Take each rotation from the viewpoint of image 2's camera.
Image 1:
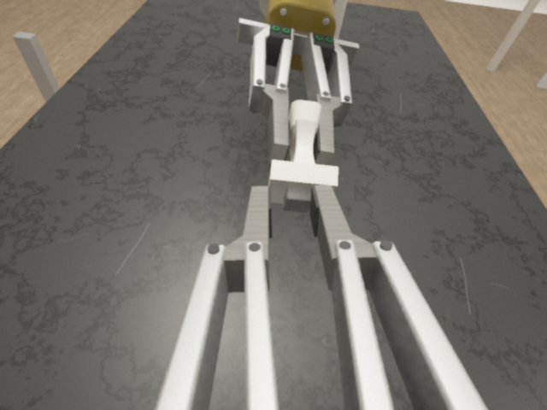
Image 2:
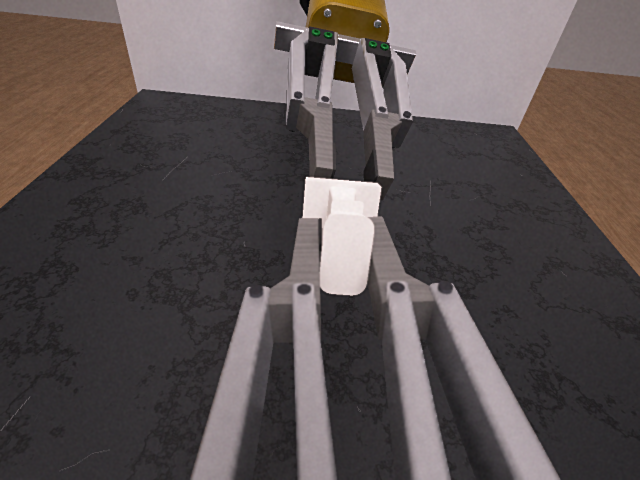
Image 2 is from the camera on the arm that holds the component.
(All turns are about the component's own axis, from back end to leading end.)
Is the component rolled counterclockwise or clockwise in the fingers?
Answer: clockwise

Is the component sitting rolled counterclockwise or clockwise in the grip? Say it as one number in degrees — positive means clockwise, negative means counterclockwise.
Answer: +6.1
